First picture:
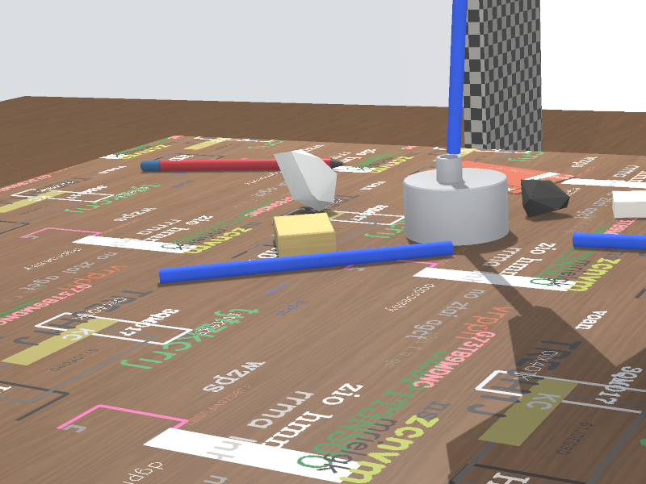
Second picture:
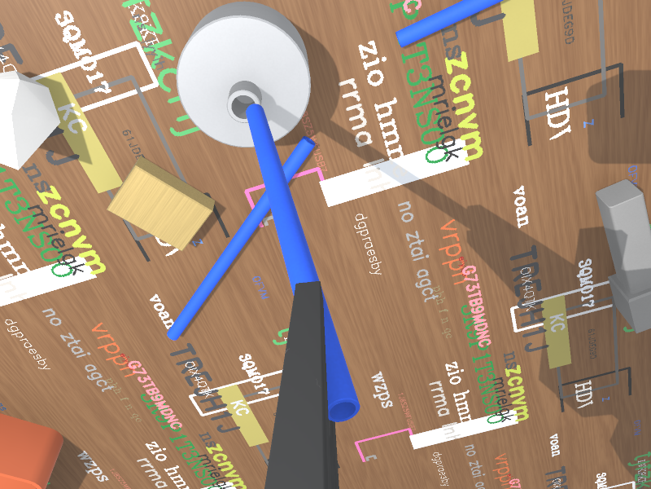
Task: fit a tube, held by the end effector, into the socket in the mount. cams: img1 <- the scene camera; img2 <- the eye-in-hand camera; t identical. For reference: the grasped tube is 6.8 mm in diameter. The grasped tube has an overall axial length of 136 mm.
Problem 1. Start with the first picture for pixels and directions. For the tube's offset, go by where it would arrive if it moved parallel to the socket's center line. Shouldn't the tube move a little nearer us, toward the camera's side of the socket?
No
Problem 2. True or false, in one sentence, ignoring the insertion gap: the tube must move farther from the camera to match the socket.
True, it must move farther from the camera.
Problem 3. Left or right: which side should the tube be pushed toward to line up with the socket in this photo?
left
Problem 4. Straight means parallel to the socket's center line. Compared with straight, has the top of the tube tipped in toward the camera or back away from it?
It has tipped 9 degrees in toward the camera.
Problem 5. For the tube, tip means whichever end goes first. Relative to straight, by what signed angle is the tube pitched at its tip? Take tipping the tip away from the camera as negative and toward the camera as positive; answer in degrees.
-9°
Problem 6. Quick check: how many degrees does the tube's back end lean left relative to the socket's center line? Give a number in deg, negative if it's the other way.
-4
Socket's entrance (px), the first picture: (448, 156)
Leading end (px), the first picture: (453, 152)
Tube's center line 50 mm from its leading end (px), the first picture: (457, 51)
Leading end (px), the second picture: (255, 112)
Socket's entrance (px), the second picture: (243, 107)
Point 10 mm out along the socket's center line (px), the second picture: (242, 116)
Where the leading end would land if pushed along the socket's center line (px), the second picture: (255, 109)
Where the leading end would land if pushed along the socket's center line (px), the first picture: (453, 157)
